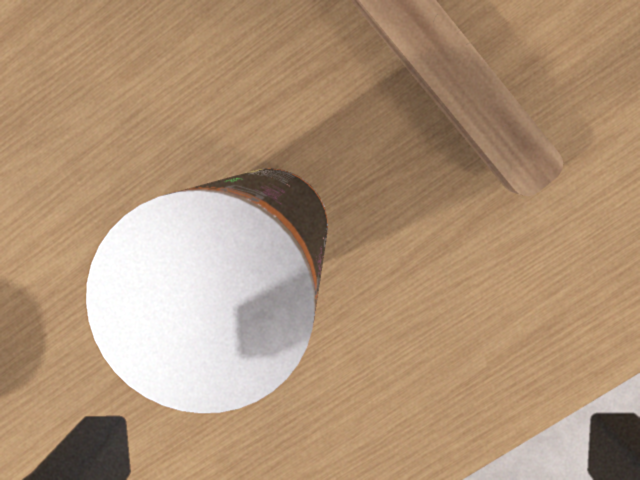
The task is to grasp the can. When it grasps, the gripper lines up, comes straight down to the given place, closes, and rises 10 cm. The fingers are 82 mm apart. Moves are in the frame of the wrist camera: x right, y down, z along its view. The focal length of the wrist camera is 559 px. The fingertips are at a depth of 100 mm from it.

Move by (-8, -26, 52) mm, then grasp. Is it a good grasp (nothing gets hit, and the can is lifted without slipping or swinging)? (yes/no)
no

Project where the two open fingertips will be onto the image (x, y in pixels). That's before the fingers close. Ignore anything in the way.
(163, 282) and (463, 277)

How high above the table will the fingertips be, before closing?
109 mm

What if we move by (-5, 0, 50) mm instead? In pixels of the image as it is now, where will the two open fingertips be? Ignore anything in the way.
(174, 378) and (479, 375)

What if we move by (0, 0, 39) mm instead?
(182, 388) and (511, 385)

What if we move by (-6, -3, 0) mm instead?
(95, 428) and (552, 426)

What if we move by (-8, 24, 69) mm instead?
(179, 440) and (450, 438)

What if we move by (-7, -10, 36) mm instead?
(151, 350) and (488, 346)

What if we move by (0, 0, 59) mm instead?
(199, 369) and (486, 366)

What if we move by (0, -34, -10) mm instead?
(110, 258) and (616, 249)
